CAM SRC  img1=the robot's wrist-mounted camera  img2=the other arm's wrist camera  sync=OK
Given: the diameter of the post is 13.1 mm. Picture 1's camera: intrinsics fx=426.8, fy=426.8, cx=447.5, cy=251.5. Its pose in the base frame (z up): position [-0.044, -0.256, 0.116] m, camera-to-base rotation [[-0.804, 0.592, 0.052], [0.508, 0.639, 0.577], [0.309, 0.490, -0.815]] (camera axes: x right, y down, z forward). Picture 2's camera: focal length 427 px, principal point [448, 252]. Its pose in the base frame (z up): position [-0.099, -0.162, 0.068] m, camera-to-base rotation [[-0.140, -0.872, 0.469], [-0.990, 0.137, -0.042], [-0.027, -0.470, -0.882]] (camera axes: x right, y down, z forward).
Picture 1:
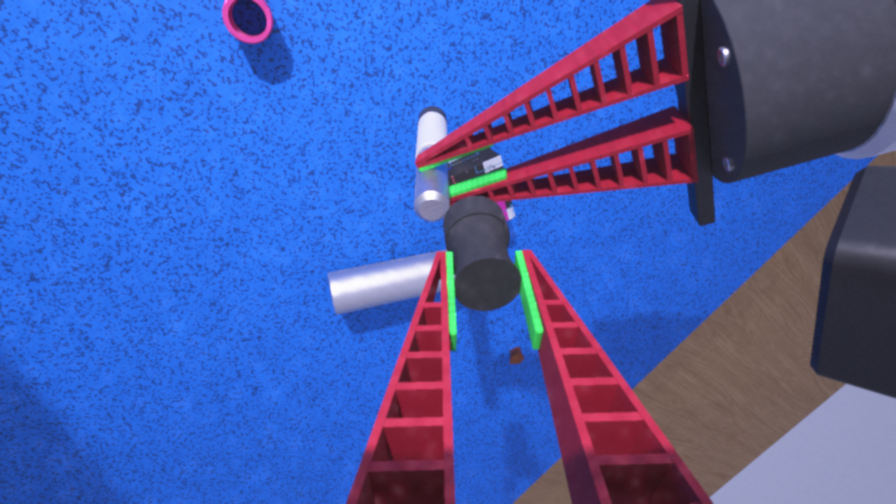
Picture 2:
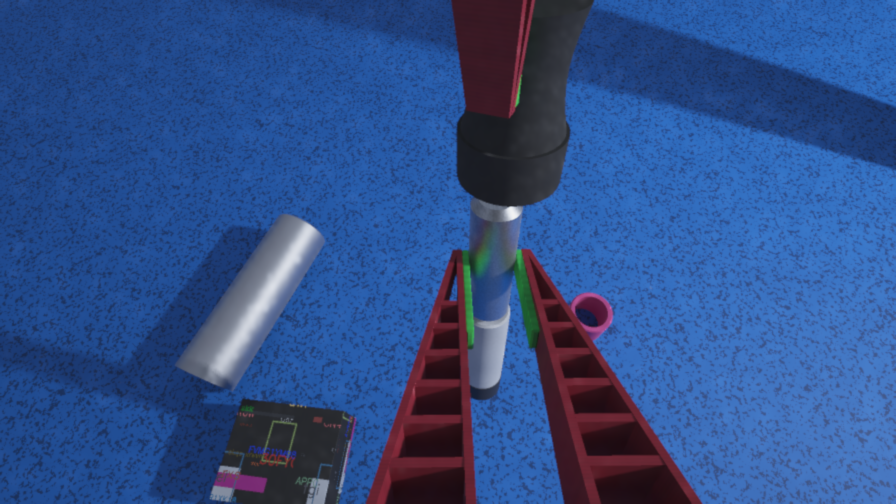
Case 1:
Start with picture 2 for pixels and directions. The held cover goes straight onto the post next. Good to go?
Not yet. Tilt the held cover's back end 3° farther from the camera, pivoting on its leading end. Shift the held cover 1.8 mm left and 14.7 mm farther from the camera. Then slide it straight on.
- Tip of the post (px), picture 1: [431, 209]
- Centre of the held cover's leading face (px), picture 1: [473, 222]
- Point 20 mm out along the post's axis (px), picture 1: [431, 242]
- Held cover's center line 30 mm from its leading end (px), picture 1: [487, 283]
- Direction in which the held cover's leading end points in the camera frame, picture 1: [-0.07, -0.59, 0.80]
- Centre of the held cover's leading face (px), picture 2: [507, 174]
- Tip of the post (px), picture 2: [497, 198]
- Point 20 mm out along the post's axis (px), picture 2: [504, 123]
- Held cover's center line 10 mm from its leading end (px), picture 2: [512, 127]
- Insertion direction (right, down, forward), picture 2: [0.01, 0.71, 0.70]
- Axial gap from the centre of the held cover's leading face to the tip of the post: 17.1 mm
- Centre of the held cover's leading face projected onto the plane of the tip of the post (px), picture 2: [500, 239]
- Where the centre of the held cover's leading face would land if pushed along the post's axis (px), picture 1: [470, 195]
